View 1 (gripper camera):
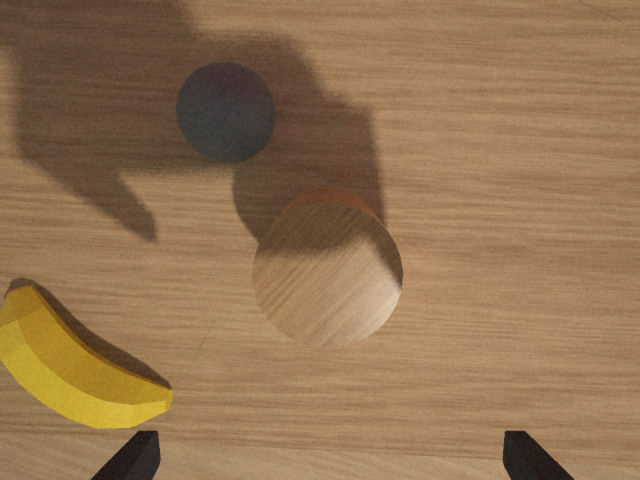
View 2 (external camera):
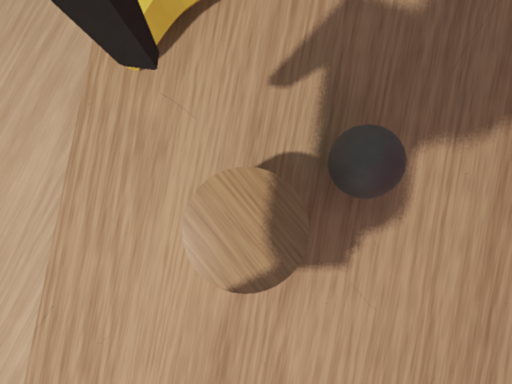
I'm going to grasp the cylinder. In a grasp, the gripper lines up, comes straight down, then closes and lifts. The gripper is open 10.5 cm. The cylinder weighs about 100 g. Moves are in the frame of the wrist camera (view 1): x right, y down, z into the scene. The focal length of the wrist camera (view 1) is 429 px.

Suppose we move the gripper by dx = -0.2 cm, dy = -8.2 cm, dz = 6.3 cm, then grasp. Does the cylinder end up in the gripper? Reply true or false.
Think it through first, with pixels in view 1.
Open fingertips: (206, 199) and (438, 196)
Their height above the table: 3.2 cm
Way in: clear.
The fingers overlap it by 3.2 cm from their tips.
They meet a corner or a slope.
That's too steep for friction to hold.
Answer: false

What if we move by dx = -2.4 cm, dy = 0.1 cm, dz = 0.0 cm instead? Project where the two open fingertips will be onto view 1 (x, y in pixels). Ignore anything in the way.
(81, 449) and (424, 450)

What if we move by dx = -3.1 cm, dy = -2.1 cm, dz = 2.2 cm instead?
(95, 358) and (388, 357)

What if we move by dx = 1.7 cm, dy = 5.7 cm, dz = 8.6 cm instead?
(256, 475) and (464, 476)

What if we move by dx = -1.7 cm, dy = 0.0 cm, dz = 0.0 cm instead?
(102, 445) and (446, 445)

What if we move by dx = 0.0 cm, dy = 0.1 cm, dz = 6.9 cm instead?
(214, 377) and (439, 376)

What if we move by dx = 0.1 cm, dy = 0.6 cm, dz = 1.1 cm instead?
(174, 446) and (491, 446)

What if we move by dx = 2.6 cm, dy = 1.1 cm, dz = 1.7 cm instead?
(253, 452) and (558, 452)
